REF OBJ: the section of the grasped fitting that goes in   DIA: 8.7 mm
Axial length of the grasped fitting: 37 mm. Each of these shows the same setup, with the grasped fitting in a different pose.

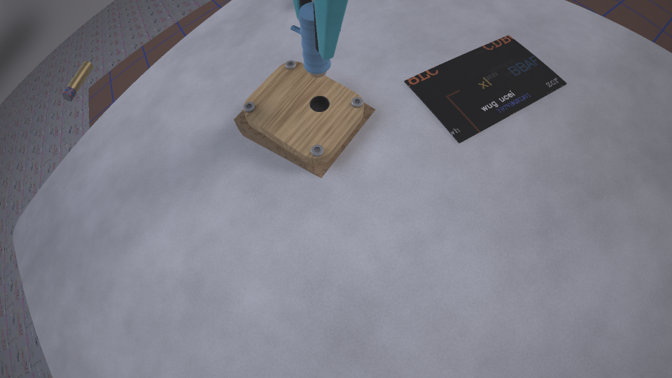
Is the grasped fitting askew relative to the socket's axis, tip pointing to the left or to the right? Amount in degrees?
0.0°
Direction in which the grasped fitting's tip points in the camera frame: [0.00, 0.35, 0.94]

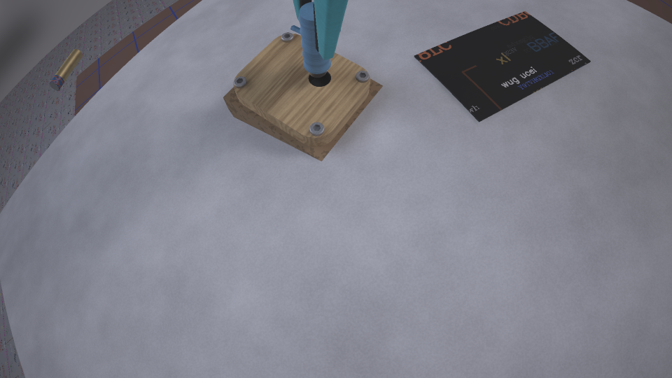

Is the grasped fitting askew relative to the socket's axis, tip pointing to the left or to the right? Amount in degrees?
0.0°
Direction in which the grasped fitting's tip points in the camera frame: [0.00, 0.35, 0.94]

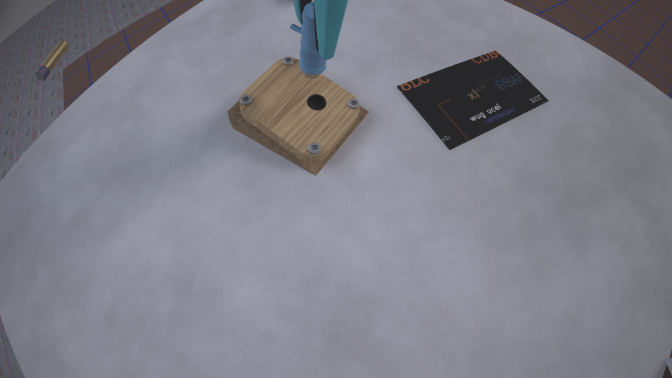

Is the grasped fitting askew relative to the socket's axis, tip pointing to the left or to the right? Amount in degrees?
Right, 1.8°
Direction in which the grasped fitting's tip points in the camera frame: [-0.12, 0.39, 0.91]

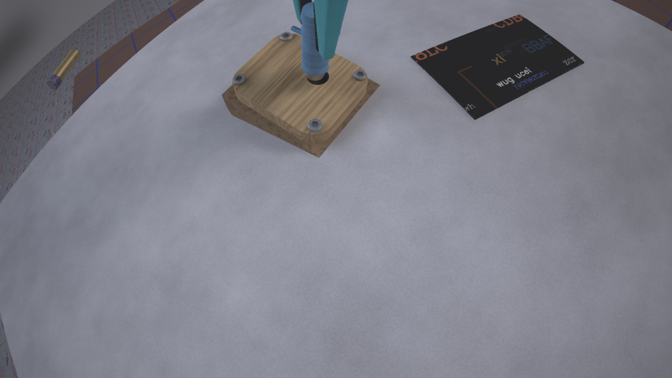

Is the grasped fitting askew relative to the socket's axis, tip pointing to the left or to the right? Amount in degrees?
Left, 2.4°
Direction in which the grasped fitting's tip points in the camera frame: [-0.06, 0.42, 0.91]

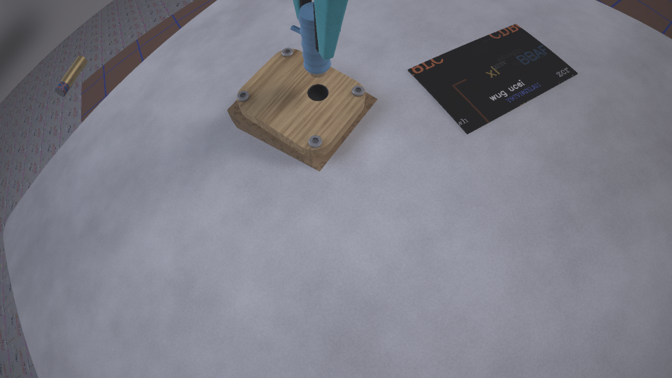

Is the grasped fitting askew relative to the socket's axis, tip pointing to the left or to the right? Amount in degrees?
0.0°
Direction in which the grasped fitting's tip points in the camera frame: [0.00, 0.35, 0.94]

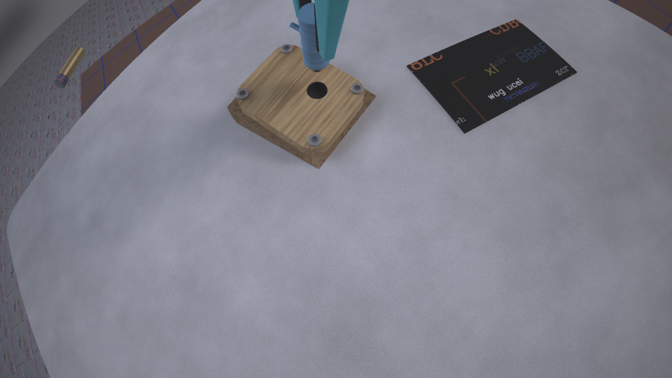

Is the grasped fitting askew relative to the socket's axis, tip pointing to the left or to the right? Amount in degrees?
Right, 0.2°
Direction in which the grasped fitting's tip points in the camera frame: [0.00, 0.23, 0.97]

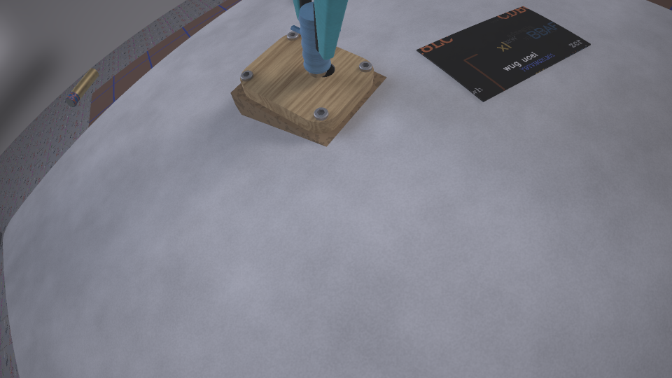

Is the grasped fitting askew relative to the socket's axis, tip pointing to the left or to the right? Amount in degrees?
Left, 2.4°
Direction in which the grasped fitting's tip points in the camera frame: [0.00, 0.35, 0.94]

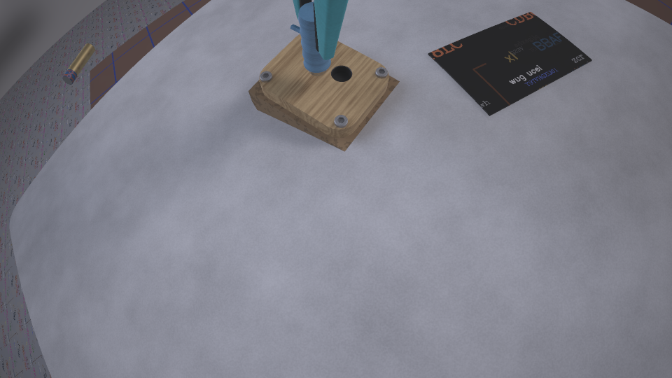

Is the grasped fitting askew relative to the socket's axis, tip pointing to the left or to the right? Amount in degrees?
Right, 0.1°
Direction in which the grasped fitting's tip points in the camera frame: [0.00, 0.31, 0.95]
